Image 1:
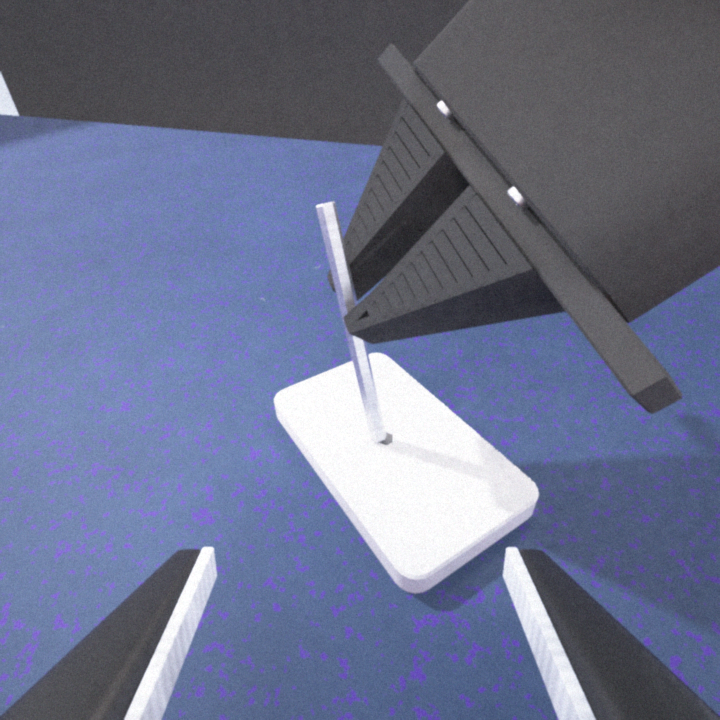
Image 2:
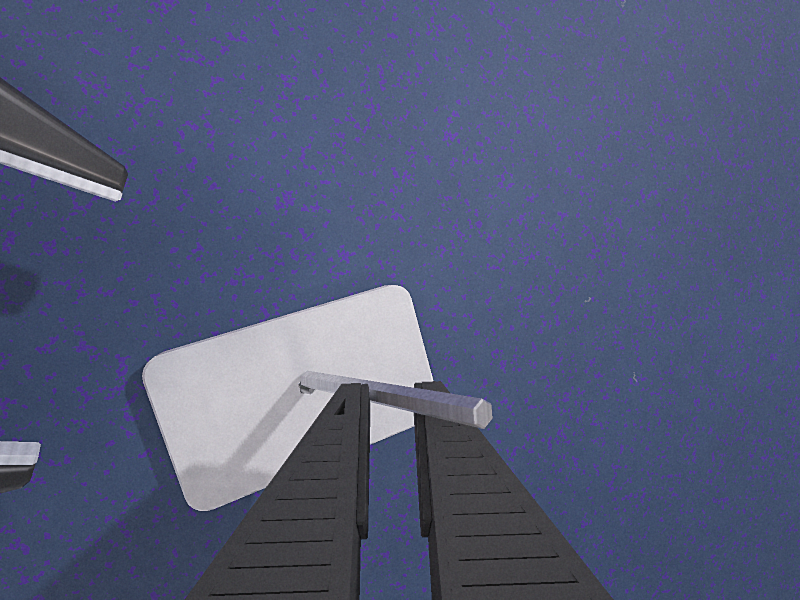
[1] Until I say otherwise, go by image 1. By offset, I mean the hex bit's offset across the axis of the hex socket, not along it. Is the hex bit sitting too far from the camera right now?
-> No

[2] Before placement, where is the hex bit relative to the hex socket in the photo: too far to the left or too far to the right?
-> It's too far to the left.

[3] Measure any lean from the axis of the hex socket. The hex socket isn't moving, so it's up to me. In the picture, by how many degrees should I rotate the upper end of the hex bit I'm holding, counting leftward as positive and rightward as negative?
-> -12°

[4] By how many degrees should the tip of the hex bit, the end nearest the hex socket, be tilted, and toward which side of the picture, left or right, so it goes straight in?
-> 12° to the left

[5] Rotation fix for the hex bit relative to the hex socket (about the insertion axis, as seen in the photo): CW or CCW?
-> CCW

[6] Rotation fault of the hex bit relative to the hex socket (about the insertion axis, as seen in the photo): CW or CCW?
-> CW

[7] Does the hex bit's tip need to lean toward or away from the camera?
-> It needs to lean away from the camera.
